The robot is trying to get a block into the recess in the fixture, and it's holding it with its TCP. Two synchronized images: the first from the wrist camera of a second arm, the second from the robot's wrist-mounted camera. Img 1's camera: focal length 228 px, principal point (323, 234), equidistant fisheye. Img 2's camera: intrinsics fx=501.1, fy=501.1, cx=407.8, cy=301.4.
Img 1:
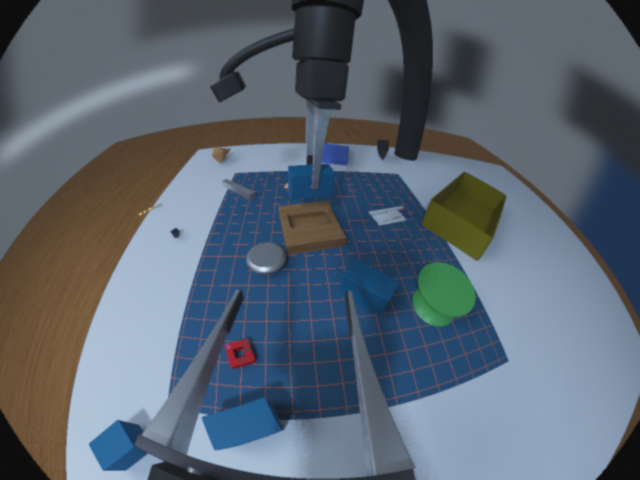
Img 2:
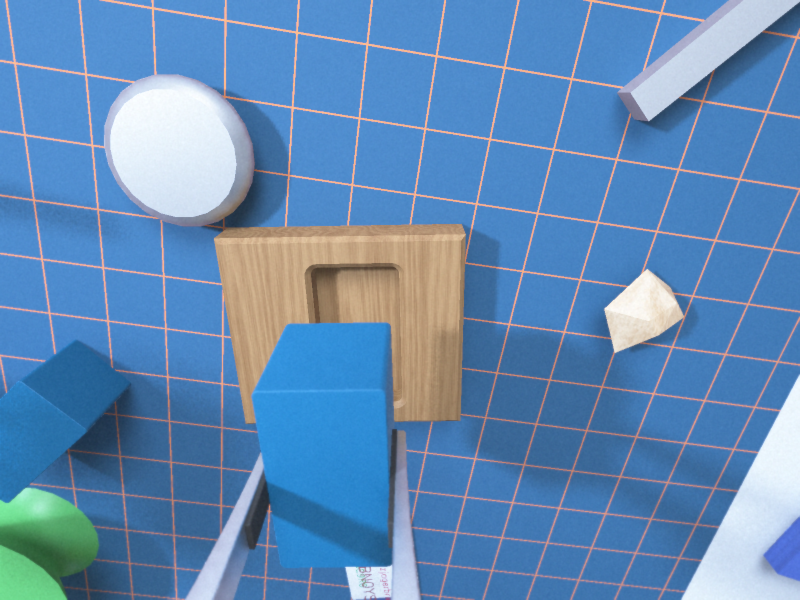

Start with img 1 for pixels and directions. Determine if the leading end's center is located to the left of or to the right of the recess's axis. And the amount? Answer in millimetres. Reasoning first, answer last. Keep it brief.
Leading end at (309, 191), recess at (309, 218)
Gap along the axis ≈ 44.0 mm
Pushed straight in, it lands at (309, 218)
Its miss has a component of 0.7 px to the left
Scale that way ≈ 0.7 px/mm
Offset = 0.7 / 0.7 = 1.0 mm
Final answer: left, 1.0 mm
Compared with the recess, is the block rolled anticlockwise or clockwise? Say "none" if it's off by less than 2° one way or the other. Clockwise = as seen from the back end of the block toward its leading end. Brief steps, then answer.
Across its leading end, its midline runs from (289, 193) to (329, 190)
Matched to the recess, that would run from (289, 193) to (329, 190)
So it's rolled about 0°
Final answer: none
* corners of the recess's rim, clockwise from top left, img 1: (288, 213), (325, 209), (332, 222), (291, 227)
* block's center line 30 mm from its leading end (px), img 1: (311, 171)
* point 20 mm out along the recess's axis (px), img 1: (310, 206)
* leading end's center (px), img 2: (344, 405)
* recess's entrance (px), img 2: (358, 340)
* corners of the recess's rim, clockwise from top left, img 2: (309, 269), (398, 268), (402, 404), (322, 405)
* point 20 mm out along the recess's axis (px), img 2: (353, 367)
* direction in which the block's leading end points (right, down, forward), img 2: [0.00, -0.41, 0.91]
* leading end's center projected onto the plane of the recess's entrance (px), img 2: (358, 338)
